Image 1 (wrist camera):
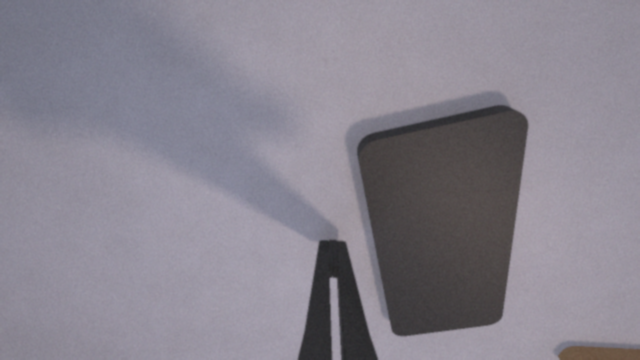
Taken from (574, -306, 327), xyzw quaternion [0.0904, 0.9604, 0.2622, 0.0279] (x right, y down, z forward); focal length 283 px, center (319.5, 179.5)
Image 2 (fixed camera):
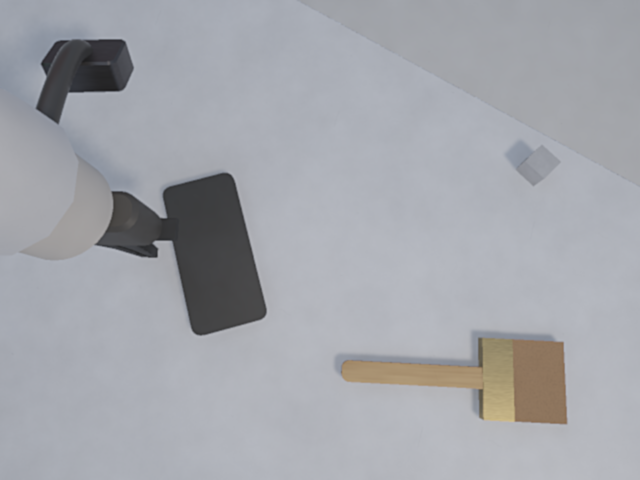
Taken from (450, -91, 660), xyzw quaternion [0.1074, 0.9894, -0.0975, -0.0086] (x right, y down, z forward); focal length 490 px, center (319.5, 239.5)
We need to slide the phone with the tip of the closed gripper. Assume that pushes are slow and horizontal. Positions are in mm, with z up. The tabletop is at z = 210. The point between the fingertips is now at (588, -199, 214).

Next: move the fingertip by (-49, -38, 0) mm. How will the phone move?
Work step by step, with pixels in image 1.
The push goes from (332, 245) to (423, 170).
In image 1, it goes mostly right.
The center of mass is at (440, 247).
The push's line passes above the center of mass.
Pushing right, above the center of mass, turns it clockwise.
Answer: It slides, and turns clockwise by about 25° (seen from above).

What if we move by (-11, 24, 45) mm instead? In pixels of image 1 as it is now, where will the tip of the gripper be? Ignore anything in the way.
(369, 354)
